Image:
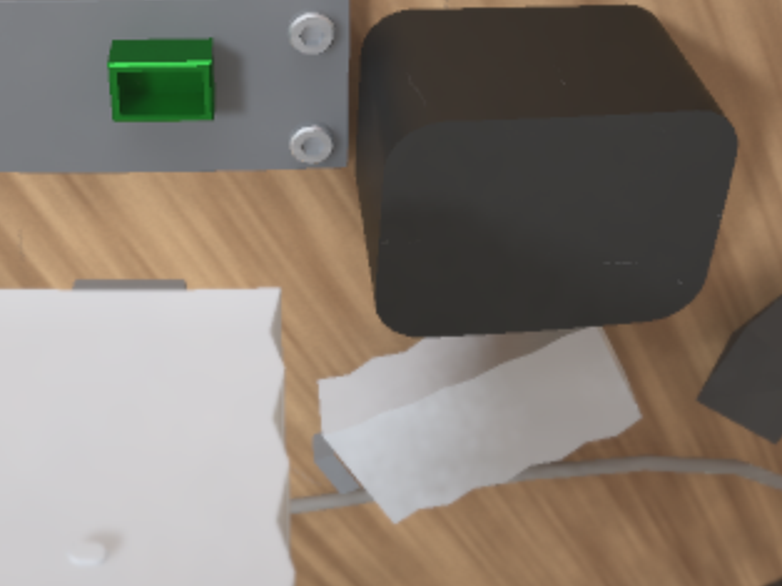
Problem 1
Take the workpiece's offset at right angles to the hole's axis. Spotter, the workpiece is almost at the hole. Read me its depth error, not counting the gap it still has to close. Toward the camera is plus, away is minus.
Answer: +3 mm
